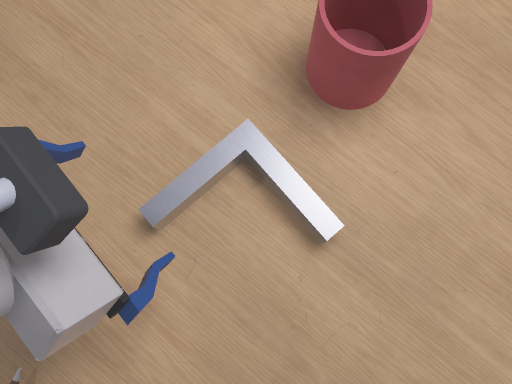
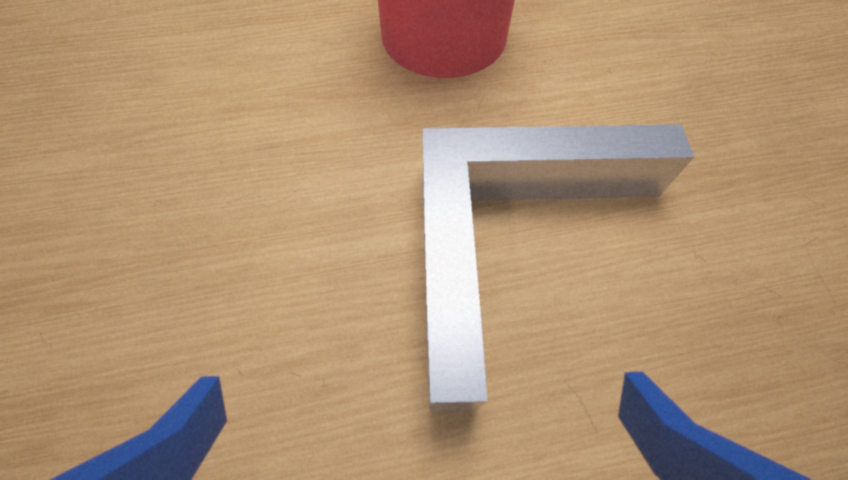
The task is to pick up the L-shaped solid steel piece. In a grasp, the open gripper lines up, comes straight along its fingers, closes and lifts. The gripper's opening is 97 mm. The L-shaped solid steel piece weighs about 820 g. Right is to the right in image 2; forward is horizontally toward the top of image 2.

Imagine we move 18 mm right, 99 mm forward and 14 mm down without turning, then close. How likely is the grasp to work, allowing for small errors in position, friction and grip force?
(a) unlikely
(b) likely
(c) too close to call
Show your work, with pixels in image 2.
Open fingertips: (342, 127) and (598, 126)
Their height above the table: 45 mm
Way in: clear.
Between the pads: nothing. They close 14 mm short of it.
Answer: a

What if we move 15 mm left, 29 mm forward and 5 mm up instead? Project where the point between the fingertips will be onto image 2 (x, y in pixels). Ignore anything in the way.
(366, 279)

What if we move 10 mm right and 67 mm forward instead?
(455, 171)

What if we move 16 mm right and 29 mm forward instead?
(481, 287)
